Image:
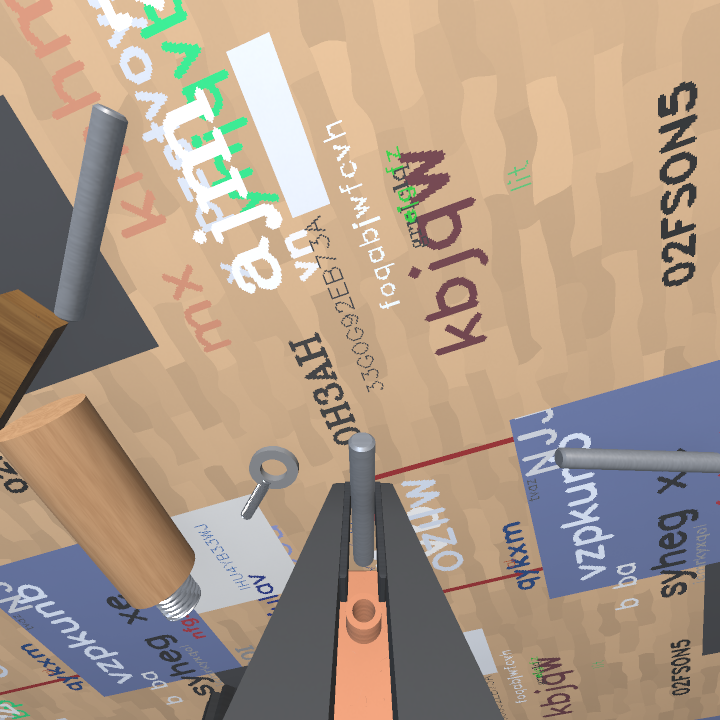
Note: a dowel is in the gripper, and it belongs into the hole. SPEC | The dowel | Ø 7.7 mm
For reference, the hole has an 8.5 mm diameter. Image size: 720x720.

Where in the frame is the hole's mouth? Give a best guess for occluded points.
[363, 610]
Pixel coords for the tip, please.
[363, 557]
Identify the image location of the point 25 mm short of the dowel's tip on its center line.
[363, 517]
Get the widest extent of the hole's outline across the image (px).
24
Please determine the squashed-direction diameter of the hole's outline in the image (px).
23
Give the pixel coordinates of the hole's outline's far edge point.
[363, 598]
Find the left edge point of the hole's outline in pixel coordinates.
[352, 610]
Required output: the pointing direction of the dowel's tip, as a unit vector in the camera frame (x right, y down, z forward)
[0.01, 0.84, 0.55]
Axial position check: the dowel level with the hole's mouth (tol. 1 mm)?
no
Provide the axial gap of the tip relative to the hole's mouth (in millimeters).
15
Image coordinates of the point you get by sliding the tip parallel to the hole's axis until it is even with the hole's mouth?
[363, 584]
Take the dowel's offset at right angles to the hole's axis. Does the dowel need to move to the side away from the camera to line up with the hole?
No
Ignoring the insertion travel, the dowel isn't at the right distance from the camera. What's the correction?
Bring it closer to the camera.
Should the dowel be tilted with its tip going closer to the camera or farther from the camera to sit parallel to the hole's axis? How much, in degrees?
9.2° closer
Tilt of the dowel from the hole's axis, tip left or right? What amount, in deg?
0.3° right
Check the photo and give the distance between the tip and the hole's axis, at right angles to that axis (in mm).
10
